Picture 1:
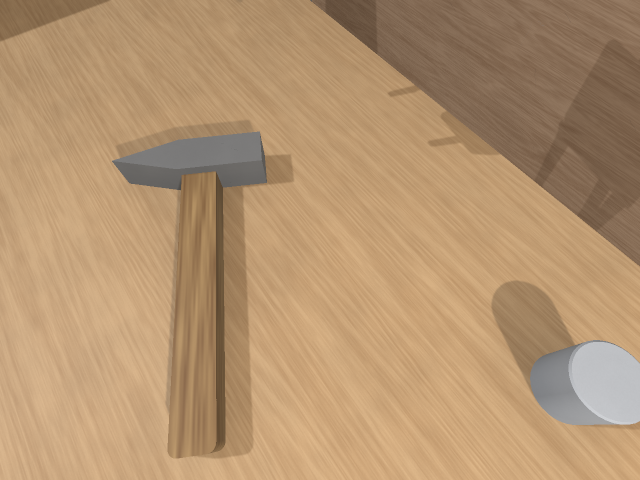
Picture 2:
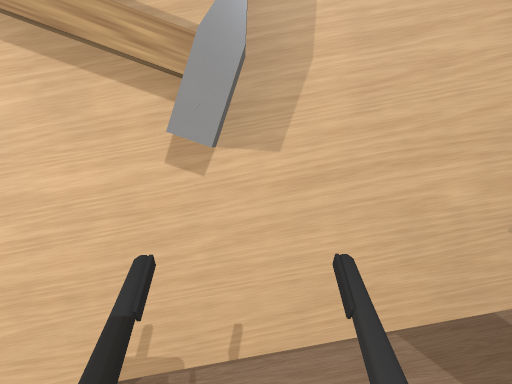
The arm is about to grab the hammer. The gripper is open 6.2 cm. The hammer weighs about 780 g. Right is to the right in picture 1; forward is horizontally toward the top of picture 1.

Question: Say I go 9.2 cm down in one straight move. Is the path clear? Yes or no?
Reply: Yes
